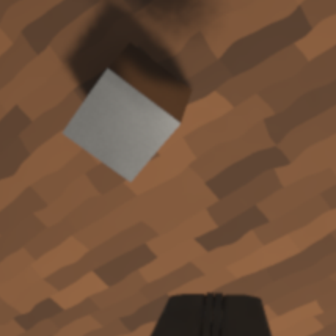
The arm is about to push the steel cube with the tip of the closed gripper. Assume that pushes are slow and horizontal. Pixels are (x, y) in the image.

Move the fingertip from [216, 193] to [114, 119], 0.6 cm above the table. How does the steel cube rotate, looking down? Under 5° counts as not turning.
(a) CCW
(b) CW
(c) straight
b
